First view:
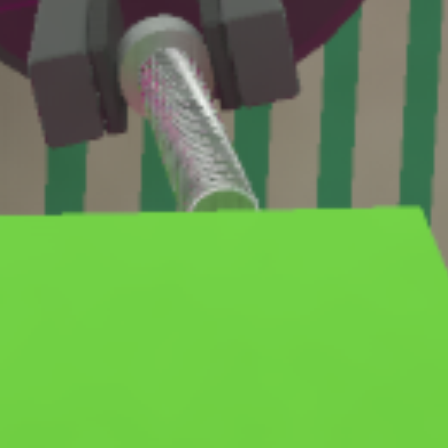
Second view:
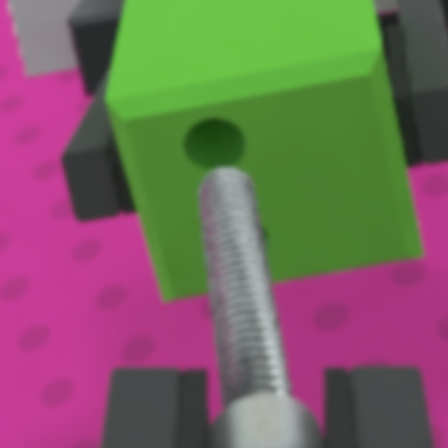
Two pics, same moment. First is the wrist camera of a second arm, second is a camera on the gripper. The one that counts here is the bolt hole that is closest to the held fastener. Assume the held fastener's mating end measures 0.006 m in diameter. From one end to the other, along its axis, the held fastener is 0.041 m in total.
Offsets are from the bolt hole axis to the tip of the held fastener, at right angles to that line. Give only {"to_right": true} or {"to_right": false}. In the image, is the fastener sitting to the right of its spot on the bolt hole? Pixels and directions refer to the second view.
{"to_right": true}

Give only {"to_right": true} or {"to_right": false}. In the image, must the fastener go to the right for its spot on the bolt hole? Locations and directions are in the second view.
{"to_right": false}

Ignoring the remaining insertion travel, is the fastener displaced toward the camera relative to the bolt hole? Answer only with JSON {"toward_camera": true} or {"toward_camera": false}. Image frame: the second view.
{"toward_camera": true}

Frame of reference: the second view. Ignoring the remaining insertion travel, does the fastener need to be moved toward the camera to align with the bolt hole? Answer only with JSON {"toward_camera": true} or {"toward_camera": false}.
{"toward_camera": false}

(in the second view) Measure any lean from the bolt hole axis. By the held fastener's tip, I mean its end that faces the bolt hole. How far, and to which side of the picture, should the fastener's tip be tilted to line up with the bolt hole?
5.8° to the right

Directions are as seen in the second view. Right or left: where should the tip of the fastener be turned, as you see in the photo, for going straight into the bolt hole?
right
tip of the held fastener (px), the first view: (224, 223)
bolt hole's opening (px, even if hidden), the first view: (255, 294)
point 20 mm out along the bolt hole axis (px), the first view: (236, 179)
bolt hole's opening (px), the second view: (215, 145)
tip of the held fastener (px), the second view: (225, 190)
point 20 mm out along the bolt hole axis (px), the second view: (210, 254)
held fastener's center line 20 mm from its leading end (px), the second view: (244, 315)
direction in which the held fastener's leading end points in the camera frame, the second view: [-0.08, -0.34, 0.94]
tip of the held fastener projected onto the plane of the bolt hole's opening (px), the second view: (227, 138)
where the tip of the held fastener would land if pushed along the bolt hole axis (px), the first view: (232, 287)

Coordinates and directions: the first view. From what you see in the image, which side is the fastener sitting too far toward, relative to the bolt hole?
The left

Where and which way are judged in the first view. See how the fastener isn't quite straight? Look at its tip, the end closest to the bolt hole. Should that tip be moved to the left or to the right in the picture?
Left

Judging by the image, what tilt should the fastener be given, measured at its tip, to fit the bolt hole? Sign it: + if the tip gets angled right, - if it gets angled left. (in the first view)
-5.7°
